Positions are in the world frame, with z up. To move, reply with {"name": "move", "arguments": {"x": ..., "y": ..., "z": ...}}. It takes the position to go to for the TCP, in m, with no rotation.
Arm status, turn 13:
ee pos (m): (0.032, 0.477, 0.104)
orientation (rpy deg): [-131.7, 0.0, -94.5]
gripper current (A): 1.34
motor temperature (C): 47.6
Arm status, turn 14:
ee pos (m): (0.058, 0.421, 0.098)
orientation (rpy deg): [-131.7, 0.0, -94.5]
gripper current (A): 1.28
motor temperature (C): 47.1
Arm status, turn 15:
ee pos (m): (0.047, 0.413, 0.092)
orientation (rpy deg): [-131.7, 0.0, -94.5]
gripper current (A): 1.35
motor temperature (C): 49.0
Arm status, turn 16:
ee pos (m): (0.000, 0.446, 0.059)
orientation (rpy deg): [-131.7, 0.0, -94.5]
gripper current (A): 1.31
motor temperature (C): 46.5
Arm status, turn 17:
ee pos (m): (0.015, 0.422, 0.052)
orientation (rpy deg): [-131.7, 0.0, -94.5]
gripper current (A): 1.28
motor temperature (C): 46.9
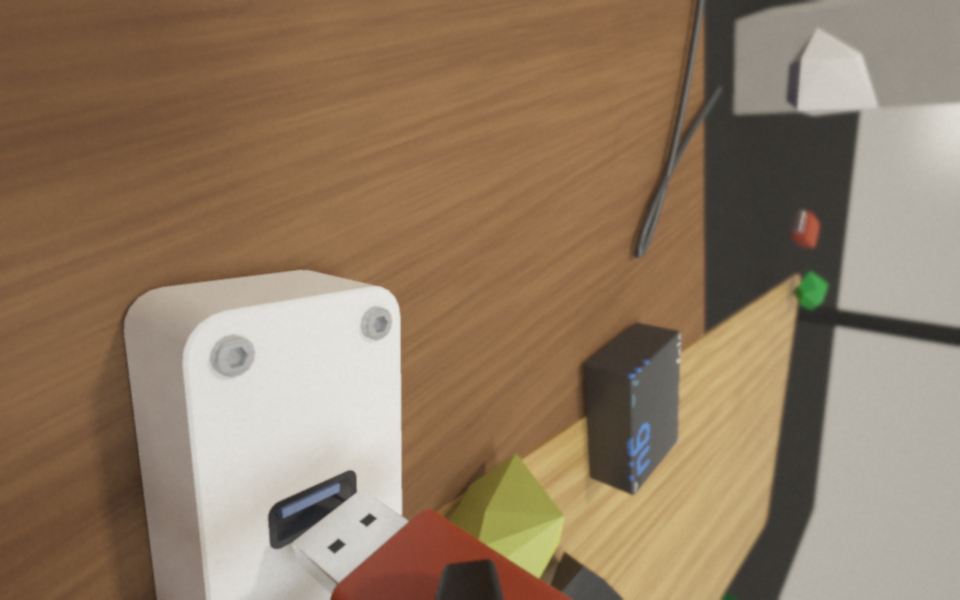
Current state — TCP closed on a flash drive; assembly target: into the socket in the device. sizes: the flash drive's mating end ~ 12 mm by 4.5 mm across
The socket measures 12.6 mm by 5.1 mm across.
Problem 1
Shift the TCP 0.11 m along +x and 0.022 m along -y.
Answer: {"name": "move", "arguments": {"x": 0.125, "y": 0.400, "z": 0.052}}

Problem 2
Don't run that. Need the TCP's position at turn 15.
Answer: (0.047, 0.413, 0.092)
